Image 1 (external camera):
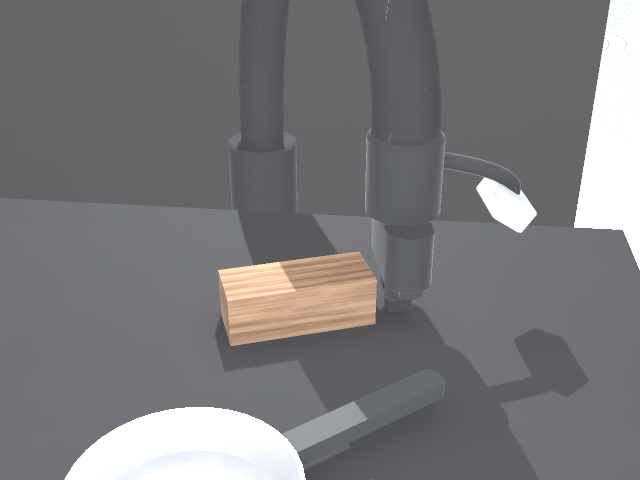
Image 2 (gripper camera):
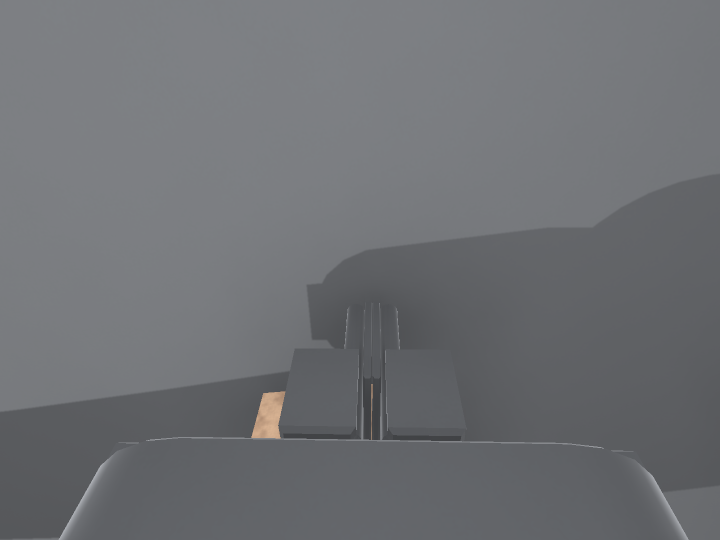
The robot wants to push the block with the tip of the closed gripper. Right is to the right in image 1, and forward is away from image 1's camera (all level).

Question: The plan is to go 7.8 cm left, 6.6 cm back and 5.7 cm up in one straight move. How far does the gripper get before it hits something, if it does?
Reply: About 1.5 cm
